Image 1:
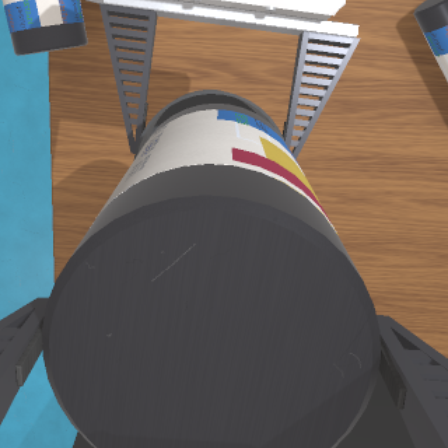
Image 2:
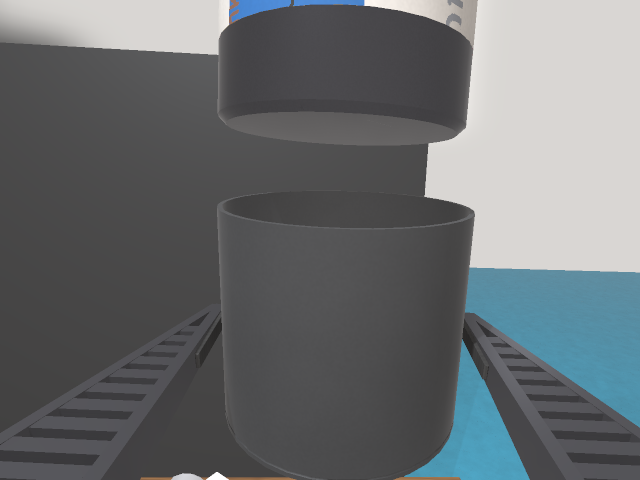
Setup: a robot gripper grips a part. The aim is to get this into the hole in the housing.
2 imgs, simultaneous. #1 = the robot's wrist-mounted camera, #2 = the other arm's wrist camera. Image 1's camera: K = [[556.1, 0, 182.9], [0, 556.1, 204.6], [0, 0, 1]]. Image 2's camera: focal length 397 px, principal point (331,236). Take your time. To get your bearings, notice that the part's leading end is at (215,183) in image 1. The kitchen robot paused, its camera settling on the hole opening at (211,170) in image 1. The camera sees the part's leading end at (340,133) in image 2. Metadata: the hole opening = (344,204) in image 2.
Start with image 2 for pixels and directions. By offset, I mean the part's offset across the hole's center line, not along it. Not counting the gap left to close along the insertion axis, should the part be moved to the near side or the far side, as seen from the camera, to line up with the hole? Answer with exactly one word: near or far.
near

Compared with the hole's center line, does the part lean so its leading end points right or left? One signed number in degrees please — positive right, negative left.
-1

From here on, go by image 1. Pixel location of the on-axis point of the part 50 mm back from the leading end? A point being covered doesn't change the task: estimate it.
(213,224)

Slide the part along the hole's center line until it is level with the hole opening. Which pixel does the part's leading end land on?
(214,175)

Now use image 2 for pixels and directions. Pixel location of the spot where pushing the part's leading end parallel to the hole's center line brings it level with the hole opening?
(339,203)

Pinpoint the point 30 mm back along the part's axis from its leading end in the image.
(346,17)

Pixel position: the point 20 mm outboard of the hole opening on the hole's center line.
(346,130)

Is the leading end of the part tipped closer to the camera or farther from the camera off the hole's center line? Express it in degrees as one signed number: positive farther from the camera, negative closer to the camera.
-6

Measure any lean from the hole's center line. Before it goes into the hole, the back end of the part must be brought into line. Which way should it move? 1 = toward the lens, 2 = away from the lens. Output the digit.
1

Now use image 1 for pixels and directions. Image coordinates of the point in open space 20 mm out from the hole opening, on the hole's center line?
(212,178)

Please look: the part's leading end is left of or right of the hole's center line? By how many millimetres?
Right, 1.3 mm

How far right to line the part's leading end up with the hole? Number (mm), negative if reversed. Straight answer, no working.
-1.3
